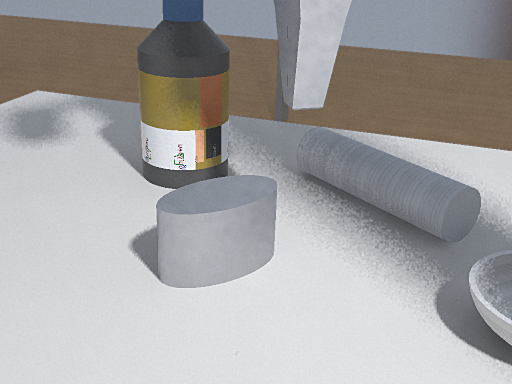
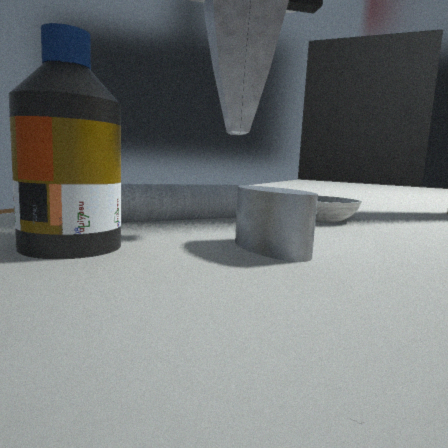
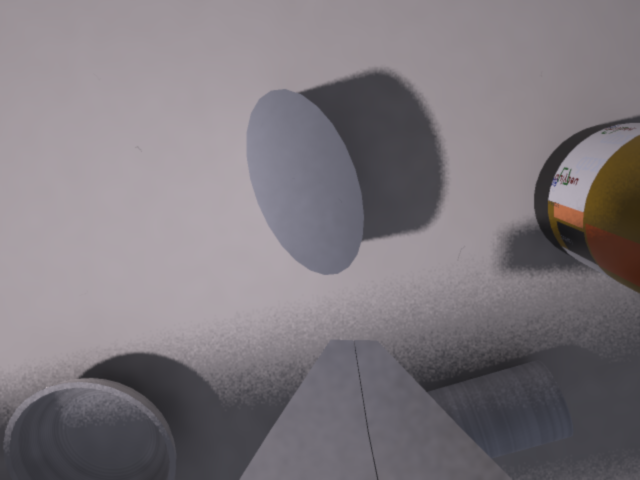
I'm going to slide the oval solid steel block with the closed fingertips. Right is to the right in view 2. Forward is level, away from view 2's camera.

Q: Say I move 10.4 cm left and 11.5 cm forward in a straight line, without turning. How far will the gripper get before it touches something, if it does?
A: All the way
